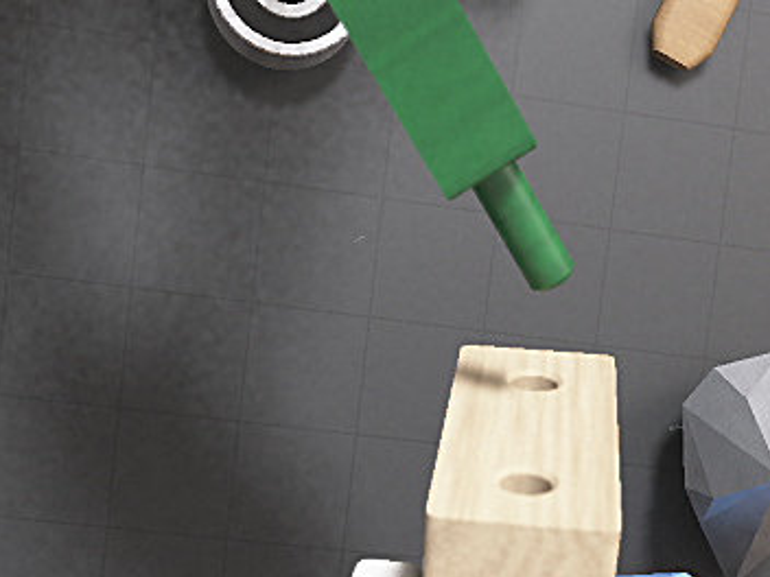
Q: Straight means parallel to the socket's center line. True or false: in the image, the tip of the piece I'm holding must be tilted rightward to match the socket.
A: False

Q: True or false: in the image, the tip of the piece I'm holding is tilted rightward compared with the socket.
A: True

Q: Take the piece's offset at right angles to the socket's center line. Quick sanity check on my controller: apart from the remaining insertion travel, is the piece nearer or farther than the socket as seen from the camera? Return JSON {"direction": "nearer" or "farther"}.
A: {"direction": "farther"}

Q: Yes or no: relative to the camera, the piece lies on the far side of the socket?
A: Yes

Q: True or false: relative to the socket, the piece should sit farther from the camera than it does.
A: False

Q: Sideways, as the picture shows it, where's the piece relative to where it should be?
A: Too far left
